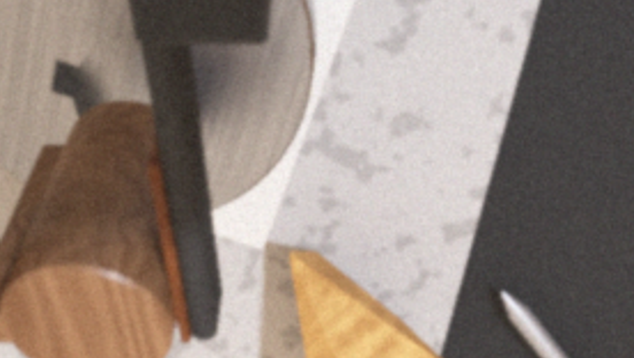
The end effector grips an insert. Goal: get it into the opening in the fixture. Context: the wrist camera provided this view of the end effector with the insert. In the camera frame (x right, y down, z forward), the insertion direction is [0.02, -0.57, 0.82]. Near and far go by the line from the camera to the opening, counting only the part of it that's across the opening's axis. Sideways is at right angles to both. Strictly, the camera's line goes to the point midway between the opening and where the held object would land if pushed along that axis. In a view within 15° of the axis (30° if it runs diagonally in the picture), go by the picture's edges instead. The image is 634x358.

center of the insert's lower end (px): (136, 157)
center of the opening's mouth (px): (135, 103)
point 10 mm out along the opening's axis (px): (123, 122)
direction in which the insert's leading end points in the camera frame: [-0.02, -0.70, 0.71]
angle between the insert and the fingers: 90.0°
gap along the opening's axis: 21 mm
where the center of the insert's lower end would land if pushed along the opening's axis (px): (159, 116)

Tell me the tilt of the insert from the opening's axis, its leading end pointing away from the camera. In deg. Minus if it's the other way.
-6.9

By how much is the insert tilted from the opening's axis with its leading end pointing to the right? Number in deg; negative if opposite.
-7.4

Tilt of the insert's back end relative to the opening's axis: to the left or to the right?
right

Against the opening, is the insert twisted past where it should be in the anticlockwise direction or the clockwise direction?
anticlockwise

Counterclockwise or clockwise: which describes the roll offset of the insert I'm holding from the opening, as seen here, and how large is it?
Counterclockwise, 19.8°.

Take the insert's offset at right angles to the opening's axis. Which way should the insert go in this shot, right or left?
It should go left.

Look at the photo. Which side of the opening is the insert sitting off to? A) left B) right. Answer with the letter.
B
